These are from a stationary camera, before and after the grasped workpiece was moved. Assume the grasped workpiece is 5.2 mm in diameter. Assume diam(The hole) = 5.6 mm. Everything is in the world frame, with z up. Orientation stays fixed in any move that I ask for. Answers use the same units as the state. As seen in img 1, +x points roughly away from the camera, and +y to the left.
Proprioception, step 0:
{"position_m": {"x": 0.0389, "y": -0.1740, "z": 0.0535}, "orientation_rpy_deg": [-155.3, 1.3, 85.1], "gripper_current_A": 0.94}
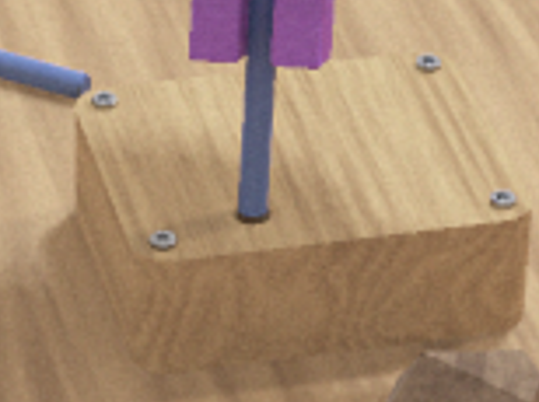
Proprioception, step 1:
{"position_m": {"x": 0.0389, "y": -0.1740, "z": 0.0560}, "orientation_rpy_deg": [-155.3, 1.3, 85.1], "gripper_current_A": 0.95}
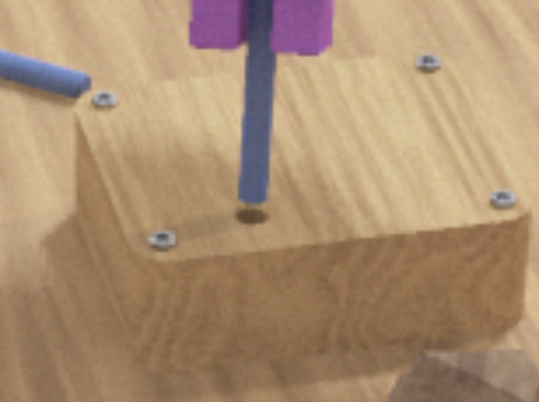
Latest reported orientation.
[-155.3, 1.3, 85.1]
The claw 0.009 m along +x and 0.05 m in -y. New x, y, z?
{"x": 0.0479, "y": -0.2240, "z": 0.0560}
